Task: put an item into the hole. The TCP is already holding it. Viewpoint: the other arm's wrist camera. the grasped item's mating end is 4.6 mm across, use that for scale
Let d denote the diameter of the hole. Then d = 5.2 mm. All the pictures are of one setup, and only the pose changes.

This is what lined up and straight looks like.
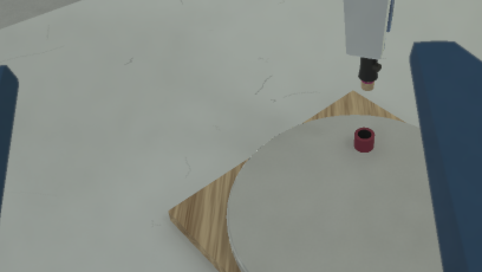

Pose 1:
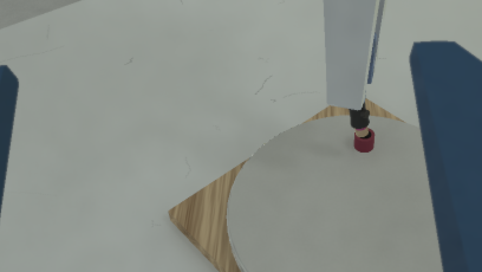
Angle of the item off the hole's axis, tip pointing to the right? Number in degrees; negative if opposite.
11
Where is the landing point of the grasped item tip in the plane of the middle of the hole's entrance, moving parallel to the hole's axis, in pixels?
(361, 149)
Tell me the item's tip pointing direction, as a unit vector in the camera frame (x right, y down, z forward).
[0.21, 0.80, 0.56]

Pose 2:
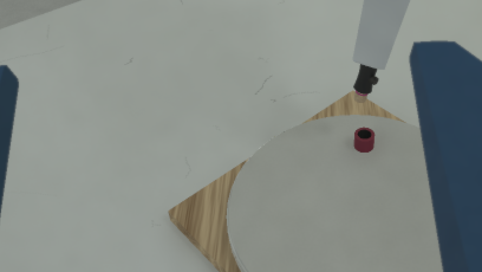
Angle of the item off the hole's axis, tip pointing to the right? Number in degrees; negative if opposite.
-11
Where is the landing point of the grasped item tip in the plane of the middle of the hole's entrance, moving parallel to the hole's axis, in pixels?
(358, 128)
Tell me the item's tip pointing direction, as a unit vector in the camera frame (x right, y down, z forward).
[-0.17, 0.82, 0.54]

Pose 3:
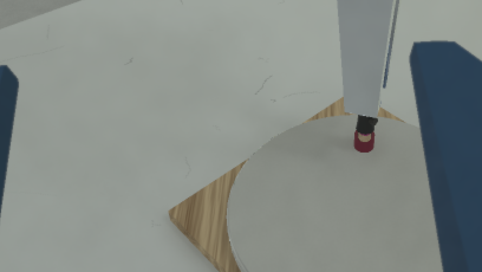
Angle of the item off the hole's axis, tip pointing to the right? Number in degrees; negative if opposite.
0
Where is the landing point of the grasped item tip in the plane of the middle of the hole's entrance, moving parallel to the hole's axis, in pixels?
(364, 138)
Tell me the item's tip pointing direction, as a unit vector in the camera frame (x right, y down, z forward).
[0.03, 0.79, 0.61]

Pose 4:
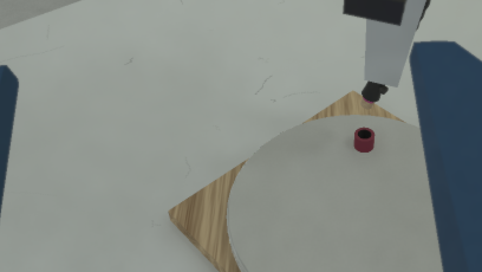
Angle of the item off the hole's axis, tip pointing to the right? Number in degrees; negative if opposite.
-16
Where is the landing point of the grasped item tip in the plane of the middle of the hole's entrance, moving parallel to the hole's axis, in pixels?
(364, 136)
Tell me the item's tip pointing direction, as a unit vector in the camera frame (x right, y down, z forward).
[-0.25, 0.73, 0.64]

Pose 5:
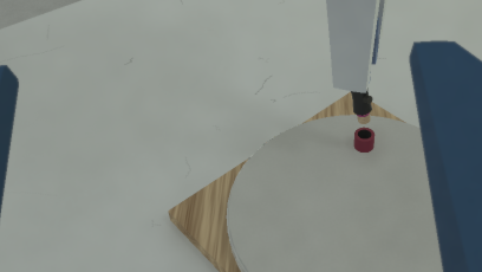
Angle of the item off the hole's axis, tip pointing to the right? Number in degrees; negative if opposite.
10
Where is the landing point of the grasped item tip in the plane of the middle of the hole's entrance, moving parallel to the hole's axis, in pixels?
(363, 139)
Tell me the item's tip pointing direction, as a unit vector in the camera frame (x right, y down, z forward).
[0.19, 0.83, 0.52]

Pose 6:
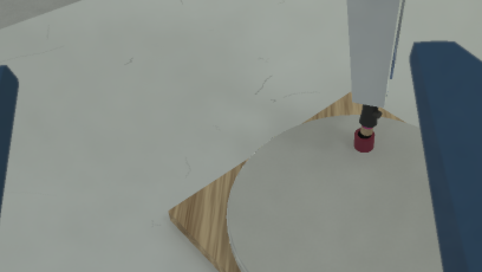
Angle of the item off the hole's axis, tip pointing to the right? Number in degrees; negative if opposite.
-4
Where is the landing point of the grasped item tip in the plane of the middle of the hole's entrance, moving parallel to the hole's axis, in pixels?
(366, 132)
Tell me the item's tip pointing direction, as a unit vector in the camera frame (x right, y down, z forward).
[-0.06, 0.82, 0.57]

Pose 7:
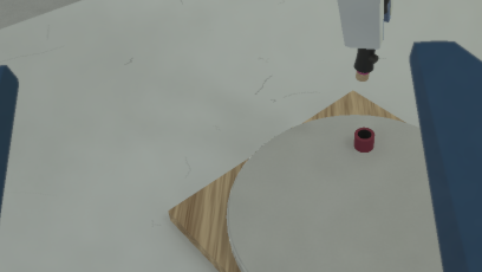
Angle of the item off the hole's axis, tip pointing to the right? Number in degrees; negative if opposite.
-5
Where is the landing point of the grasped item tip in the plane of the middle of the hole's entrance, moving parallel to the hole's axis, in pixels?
(359, 133)
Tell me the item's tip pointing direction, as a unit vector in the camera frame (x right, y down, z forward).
[-0.05, 0.76, 0.65]
